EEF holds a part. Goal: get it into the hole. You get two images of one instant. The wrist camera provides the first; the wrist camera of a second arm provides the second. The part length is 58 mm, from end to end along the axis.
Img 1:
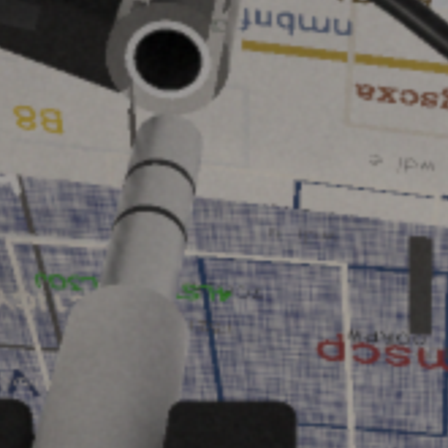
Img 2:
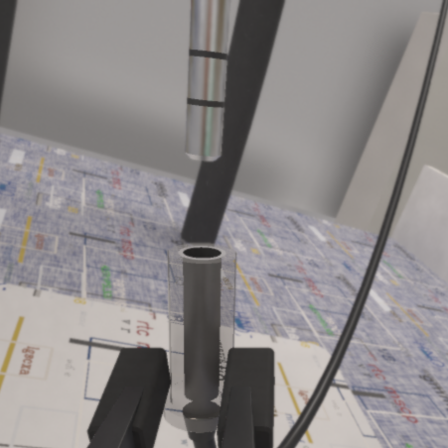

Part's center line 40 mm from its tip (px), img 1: [109, 419]
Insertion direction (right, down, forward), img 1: [-0.01, -0.51, 0.86]
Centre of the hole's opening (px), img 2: [202, 252]
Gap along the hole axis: 16.8 mm
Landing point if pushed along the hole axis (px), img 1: [187, 63]
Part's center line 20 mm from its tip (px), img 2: [209, 35]
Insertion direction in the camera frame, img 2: [-0.06, 0.93, 0.37]
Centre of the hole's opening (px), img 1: [168, 60]
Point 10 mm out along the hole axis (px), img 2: [202, 199]
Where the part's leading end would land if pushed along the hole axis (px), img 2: [202, 249]
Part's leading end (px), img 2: [202, 158]
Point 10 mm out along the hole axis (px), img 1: [157, 102]
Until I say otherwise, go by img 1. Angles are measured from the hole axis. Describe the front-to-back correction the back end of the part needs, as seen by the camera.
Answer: Leaning toward the camera
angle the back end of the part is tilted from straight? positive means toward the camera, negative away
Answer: -3°
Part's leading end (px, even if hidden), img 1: [170, 138]
